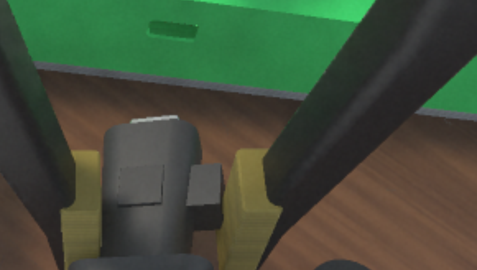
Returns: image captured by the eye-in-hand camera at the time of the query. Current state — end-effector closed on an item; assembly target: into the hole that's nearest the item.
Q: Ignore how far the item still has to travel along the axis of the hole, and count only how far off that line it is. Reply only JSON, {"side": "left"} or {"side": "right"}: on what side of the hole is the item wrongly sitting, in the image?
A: {"side": "left"}
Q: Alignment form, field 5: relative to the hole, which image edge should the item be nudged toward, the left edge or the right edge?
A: Right edge
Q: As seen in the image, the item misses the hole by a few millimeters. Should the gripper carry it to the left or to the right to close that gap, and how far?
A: To the right, 4.8 mm
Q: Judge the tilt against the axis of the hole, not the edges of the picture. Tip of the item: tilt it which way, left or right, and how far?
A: 3.9° to the left
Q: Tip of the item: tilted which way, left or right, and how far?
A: 3.9° to the right
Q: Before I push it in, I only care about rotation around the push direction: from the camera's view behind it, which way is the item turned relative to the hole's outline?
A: Counterclockwise
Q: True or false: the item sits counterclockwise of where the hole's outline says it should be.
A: True.
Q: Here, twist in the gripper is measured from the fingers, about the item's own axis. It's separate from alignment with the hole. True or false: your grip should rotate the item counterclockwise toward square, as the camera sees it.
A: False
